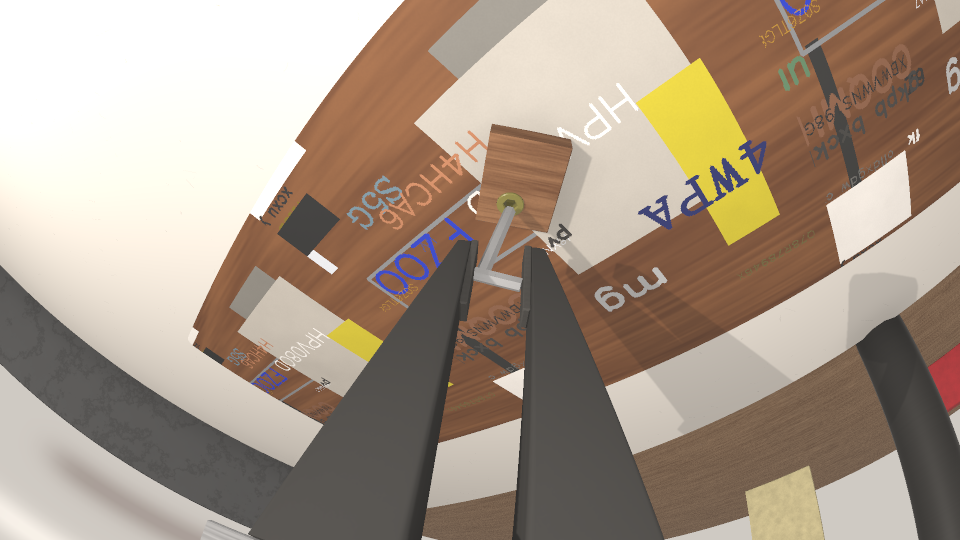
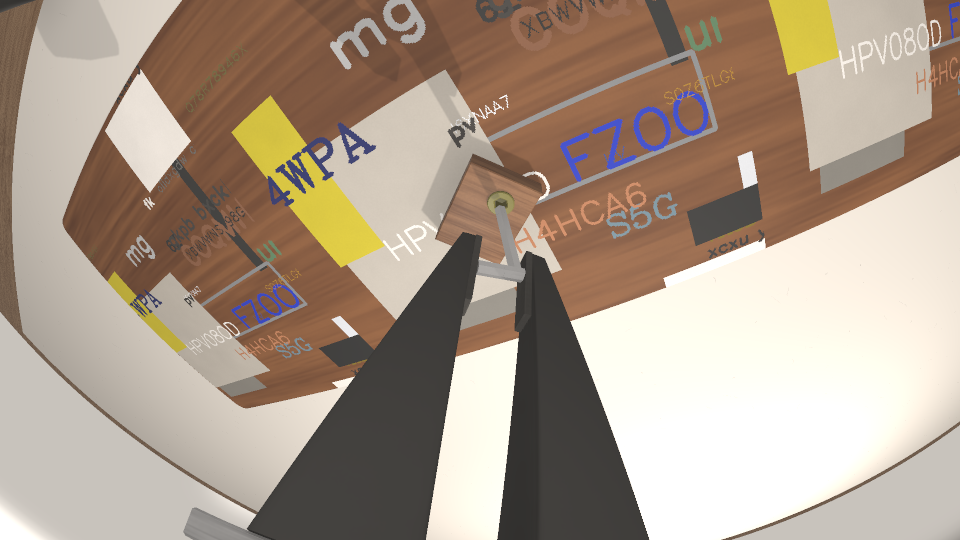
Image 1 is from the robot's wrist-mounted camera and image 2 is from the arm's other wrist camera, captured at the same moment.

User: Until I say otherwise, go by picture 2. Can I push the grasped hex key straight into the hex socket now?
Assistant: No. Swing the grasped hex key's tail end 11° to the left, pivoting on its leading end. Roll it 5° clockwise, as seen from its tail end. Then push it straight in.
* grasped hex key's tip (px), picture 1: (509, 210)
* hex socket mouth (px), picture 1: (510, 205)
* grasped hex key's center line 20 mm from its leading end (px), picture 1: (497, 239)
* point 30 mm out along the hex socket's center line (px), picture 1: (506, 251)
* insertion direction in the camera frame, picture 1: [0.11, -0.66, 0.74]
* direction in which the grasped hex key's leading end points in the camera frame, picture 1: [0.30, -0.64, 0.70]
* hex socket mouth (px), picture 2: (500, 204)
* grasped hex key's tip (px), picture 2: (500, 209)
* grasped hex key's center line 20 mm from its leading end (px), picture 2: (507, 238)
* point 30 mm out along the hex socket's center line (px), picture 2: (496, 245)
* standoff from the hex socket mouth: 4 mm
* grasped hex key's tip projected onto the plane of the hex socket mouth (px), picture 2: (500, 204)
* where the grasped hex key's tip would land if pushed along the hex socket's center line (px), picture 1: (510, 204)

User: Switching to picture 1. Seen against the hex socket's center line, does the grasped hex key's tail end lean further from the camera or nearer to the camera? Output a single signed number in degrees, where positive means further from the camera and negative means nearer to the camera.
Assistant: 1
